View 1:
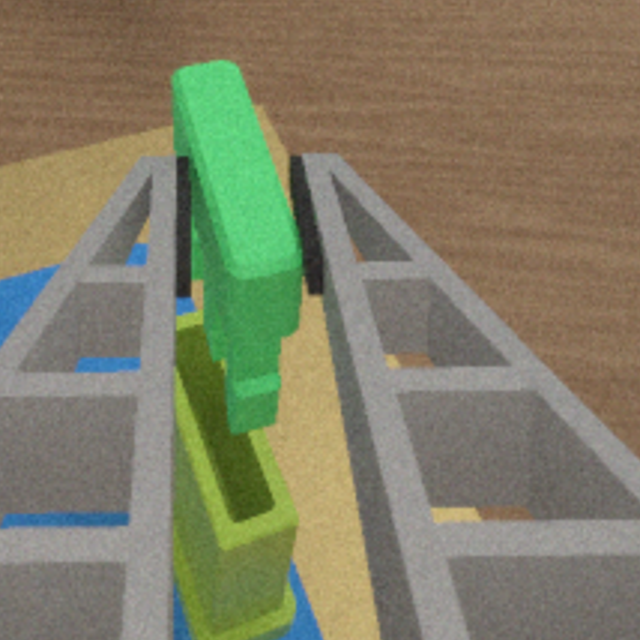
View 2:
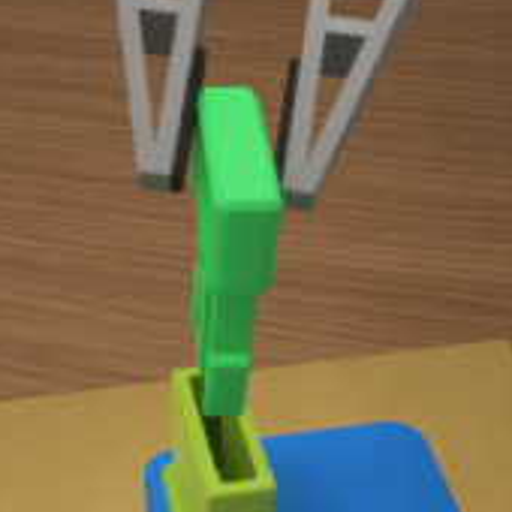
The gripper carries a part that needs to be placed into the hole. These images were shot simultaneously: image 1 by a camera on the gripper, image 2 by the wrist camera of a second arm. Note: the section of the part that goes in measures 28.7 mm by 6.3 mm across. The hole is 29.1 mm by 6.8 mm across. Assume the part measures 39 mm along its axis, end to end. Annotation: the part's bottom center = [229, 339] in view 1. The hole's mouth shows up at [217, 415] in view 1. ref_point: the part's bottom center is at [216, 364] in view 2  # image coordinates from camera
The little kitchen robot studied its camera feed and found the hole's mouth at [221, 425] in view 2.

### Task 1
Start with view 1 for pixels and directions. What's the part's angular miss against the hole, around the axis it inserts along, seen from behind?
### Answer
7 degrees clockwise
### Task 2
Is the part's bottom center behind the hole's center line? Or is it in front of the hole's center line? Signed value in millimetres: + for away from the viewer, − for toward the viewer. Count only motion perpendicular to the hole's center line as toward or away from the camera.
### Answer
2.5
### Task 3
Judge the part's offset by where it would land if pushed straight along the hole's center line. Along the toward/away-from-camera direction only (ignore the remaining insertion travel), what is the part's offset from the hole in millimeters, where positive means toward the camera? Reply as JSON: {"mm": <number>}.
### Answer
{"mm": -2.5}
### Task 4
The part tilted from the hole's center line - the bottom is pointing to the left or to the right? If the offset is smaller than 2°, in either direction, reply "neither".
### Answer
right
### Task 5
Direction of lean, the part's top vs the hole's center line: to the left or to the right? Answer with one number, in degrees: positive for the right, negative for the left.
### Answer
-3
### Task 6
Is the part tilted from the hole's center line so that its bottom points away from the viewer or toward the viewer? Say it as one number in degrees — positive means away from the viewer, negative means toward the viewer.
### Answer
1
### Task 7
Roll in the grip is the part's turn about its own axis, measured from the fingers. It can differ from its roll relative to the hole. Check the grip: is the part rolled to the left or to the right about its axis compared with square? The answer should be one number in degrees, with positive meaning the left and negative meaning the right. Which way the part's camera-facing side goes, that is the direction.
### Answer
-12
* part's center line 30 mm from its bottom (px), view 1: [232, 201]
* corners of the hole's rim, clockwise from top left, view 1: [164, 334], [204, 321], [277, 508], [231, 525]
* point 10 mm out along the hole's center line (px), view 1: [221, 376]
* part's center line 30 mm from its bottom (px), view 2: [232, 199]
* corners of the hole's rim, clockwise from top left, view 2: [187, 375], [223, 371], [258, 479], [219, 484]
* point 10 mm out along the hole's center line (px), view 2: [222, 380]
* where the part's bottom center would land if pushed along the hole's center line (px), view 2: [214, 433]
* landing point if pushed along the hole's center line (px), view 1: [222, 400]
